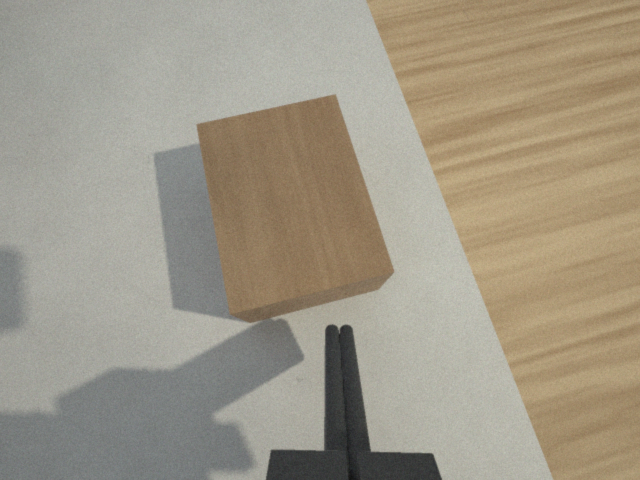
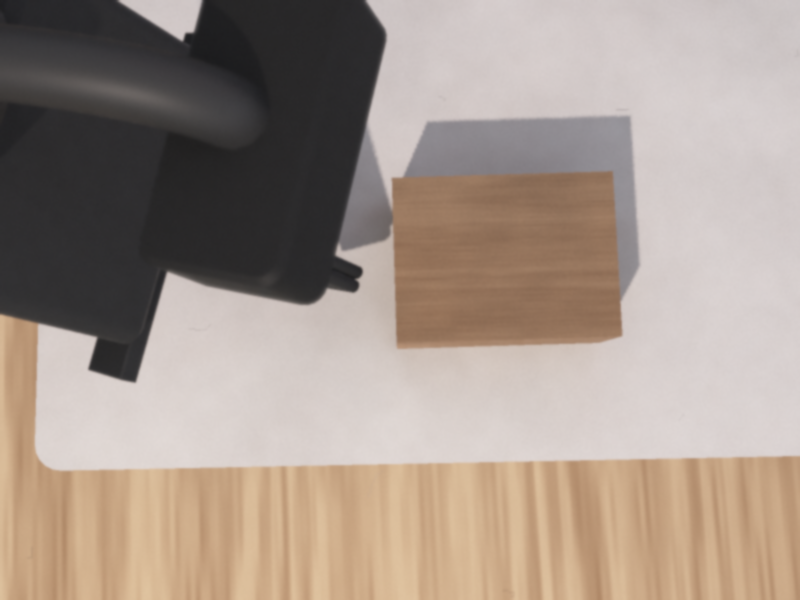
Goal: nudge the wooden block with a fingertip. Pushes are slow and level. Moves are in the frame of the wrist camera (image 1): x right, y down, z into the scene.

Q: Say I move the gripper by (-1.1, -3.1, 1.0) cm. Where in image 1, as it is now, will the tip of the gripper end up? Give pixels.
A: (309, 262)

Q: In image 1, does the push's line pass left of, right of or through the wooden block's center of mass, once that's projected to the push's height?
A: Through it

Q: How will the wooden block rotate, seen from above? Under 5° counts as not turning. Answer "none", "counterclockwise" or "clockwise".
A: none

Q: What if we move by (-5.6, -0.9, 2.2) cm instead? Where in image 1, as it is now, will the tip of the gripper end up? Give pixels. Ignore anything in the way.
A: (207, 310)

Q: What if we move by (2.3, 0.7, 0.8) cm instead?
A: (395, 356)

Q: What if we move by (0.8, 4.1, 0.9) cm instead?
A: (357, 441)
